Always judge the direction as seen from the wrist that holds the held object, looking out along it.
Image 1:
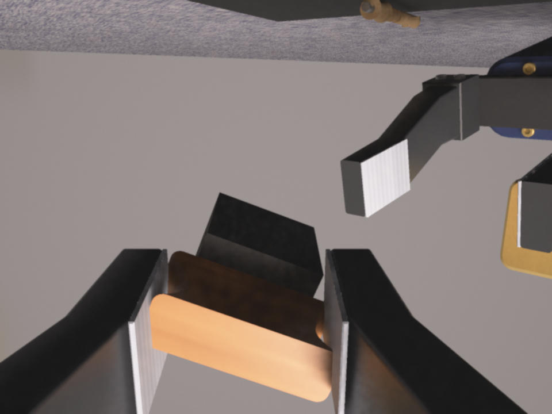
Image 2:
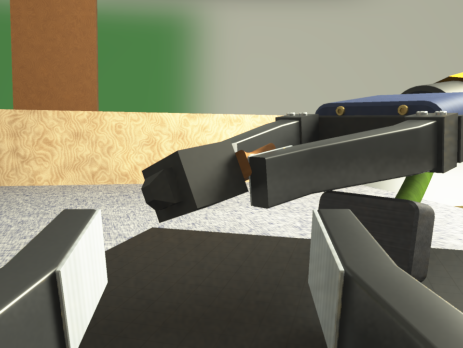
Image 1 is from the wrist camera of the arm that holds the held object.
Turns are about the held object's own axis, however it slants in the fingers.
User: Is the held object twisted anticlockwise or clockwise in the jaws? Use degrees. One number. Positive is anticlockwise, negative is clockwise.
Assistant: -22

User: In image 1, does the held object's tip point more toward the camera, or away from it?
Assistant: Away
